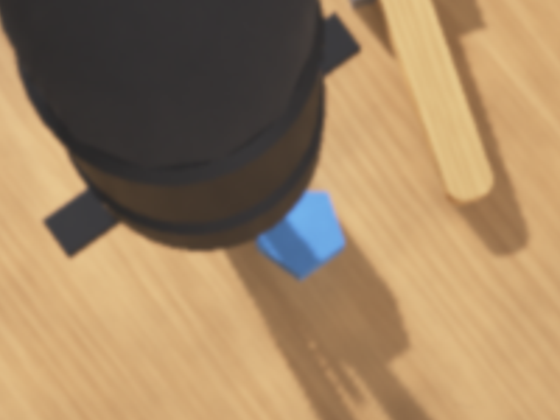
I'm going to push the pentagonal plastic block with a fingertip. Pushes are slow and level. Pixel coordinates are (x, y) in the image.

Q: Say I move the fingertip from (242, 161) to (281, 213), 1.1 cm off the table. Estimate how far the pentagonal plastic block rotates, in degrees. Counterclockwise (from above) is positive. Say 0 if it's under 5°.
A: 0
